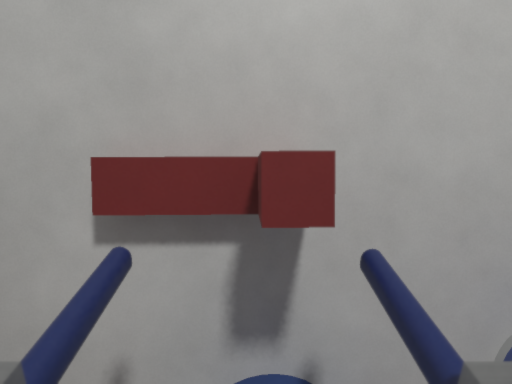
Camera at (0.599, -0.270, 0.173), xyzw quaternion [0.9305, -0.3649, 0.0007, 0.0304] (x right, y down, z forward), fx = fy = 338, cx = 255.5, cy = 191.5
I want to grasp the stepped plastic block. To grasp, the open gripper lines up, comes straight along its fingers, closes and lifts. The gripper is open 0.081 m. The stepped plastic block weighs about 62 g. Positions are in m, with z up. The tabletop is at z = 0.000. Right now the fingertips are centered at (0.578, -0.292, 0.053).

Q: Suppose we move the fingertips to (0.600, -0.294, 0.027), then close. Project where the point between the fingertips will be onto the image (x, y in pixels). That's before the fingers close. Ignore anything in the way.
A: (289, 212)

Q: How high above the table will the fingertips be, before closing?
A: 0.027 m

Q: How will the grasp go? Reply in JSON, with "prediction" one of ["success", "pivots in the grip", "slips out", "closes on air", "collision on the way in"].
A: {"prediction": "success"}

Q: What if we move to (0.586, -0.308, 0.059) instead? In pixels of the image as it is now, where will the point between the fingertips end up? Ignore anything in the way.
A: (296, 280)

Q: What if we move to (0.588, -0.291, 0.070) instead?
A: (267, 247)
